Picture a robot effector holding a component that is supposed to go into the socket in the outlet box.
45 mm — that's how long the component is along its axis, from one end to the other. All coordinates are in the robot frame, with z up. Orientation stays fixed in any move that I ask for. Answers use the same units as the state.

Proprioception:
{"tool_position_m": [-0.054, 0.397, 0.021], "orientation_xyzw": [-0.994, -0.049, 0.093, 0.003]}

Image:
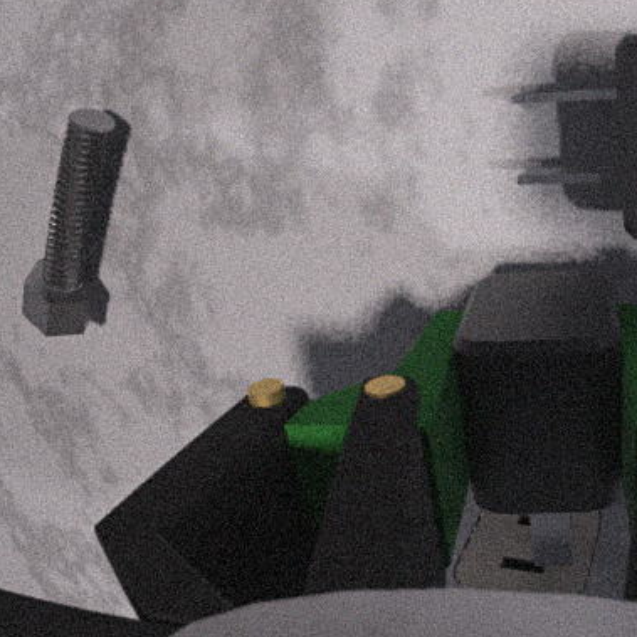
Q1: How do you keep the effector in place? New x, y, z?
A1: [-0.054, 0.397, 0.021]
